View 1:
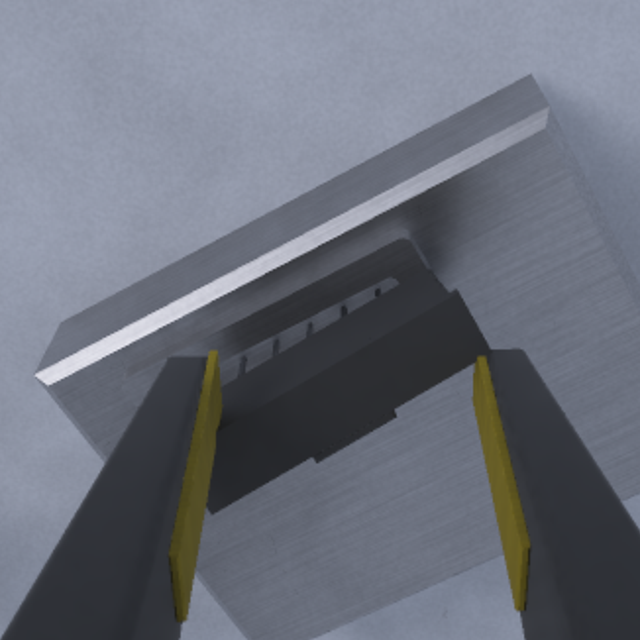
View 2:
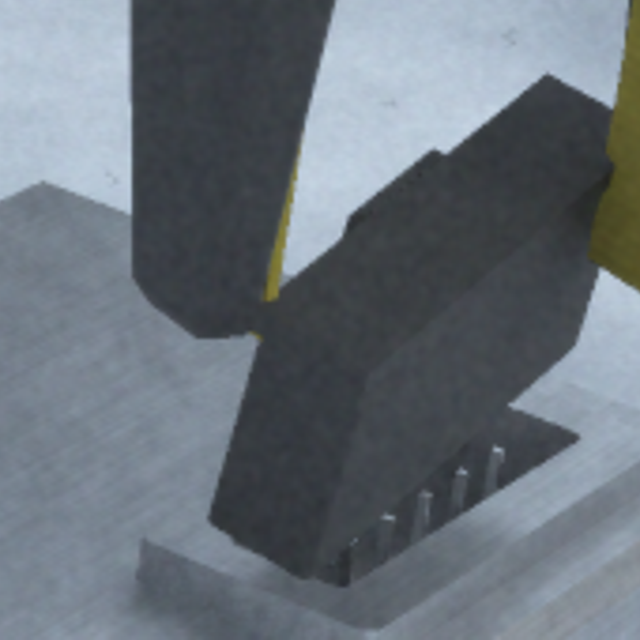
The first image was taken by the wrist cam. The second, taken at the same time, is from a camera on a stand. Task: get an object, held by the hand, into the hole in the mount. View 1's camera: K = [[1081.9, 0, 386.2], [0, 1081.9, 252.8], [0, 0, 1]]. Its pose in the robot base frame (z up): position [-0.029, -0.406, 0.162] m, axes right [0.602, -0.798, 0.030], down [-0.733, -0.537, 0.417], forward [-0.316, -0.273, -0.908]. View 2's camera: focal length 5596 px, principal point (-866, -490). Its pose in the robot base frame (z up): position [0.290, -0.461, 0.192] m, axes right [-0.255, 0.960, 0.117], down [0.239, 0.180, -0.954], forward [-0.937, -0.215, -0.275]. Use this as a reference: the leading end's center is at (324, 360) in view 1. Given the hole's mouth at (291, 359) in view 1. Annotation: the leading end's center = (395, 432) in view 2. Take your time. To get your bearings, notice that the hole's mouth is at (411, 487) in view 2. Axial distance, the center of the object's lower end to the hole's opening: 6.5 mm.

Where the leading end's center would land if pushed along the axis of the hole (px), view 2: (379, 513)
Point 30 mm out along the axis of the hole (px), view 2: (486, 107)
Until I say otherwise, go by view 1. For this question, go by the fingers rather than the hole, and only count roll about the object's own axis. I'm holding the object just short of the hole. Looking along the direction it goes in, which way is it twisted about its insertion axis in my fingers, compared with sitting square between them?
Counterclockwise
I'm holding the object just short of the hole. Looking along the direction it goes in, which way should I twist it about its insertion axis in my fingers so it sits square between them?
Clockwise
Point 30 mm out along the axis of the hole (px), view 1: (278, 482)
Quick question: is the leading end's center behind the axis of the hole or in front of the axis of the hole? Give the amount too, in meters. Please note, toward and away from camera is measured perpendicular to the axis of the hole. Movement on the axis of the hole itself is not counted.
In front, 0.0039 m
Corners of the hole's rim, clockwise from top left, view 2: (225, 541), (474, 392), (586, 436), (342, 590)
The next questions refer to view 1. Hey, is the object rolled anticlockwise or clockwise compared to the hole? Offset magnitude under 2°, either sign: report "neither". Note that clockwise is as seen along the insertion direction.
neither
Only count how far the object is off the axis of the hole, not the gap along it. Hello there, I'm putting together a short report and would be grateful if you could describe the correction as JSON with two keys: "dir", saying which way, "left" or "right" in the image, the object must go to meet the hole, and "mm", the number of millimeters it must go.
{"dir": "left", "mm": 4.8}
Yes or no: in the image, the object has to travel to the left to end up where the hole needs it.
Yes
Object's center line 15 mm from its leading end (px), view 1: (331, 392)
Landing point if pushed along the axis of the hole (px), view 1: (325, 338)
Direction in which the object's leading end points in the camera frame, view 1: [-0.12, -0.18, 0.98]
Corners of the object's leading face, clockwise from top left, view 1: (188, 405), (428, 266), (457, 316), (220, 453)
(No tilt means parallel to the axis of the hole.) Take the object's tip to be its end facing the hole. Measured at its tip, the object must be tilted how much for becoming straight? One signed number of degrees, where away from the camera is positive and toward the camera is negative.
-15°
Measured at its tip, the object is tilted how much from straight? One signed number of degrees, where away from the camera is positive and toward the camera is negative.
+15°
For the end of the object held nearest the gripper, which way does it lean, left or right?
right
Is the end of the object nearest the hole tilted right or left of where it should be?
left
